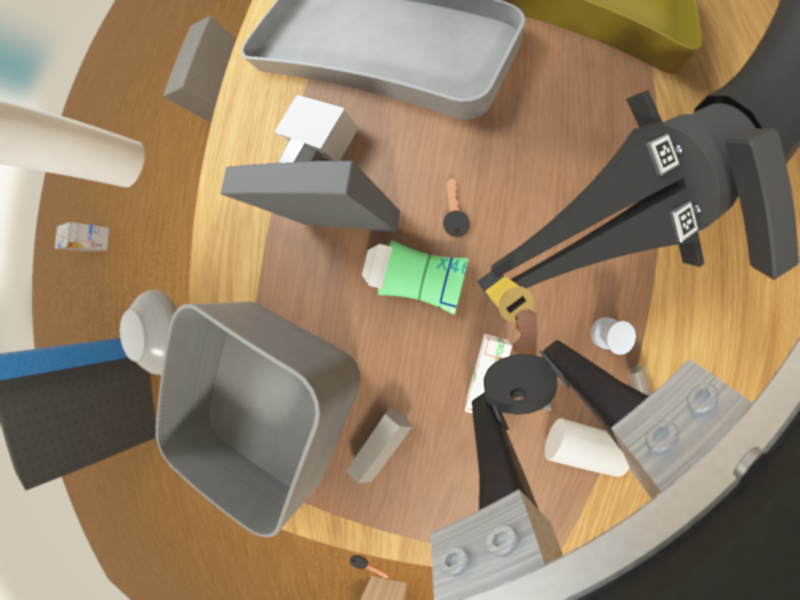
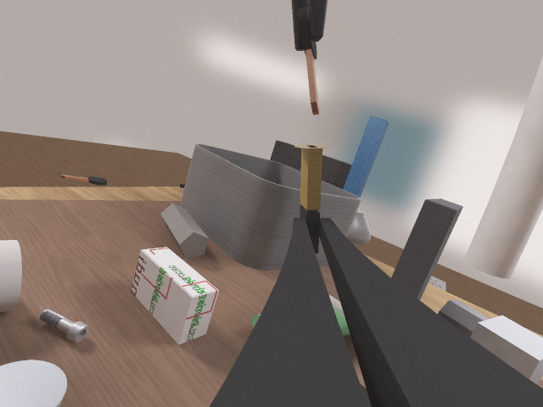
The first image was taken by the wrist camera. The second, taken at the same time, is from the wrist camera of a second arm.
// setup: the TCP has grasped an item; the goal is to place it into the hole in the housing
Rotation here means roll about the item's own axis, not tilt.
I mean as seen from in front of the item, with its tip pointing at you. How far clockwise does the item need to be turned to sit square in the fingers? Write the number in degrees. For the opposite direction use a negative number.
26.3
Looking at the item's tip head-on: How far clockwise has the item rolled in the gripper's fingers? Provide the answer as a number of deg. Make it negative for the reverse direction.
-26.3
